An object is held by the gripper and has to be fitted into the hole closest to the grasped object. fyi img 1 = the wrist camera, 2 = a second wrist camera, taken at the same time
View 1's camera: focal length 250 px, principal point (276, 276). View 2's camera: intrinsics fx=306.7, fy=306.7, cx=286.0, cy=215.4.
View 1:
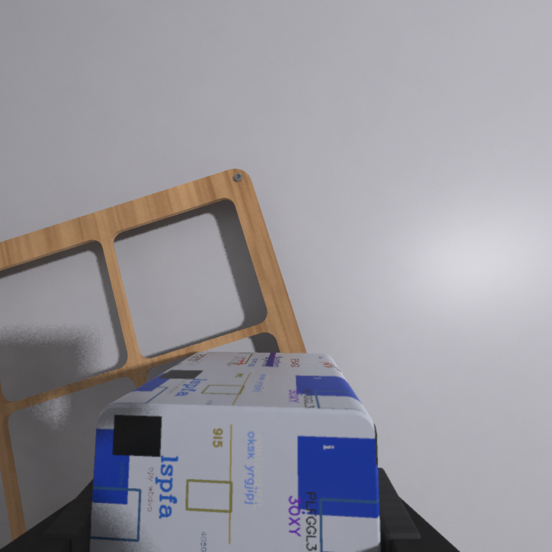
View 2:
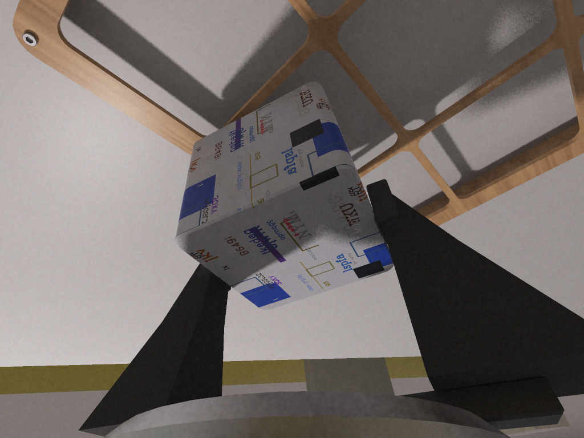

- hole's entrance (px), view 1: (226, 420)
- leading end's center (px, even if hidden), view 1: (261, 427)
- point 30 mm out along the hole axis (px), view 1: (203, 465)
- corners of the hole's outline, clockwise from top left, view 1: (140, 371), (273, 329), (317, 473), (176, 518)
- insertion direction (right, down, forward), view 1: [0.03, 0.11, 0.99]
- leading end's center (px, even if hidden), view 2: (282, 165)
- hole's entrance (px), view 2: (312, 145)
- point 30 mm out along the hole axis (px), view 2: (322, 190)
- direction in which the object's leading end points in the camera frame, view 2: [-0.10, -0.73, 0.68]
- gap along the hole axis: 5 mm
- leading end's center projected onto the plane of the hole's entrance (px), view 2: (282, 158)
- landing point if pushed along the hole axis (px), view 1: (262, 421)

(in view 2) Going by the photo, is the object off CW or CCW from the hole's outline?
It's off 18° CW.

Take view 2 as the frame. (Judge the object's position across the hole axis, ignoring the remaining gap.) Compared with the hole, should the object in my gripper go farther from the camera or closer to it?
It should go closer to the camera.

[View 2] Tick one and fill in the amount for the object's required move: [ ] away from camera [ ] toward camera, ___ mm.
Toward camera, 4 mm

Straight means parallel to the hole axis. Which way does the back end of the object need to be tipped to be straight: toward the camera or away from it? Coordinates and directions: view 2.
The back end needs to be tipped away from the camera.

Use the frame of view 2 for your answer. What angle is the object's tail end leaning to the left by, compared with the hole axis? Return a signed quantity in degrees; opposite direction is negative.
-1

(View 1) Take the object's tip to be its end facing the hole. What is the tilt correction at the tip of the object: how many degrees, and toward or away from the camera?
2° away from the camera
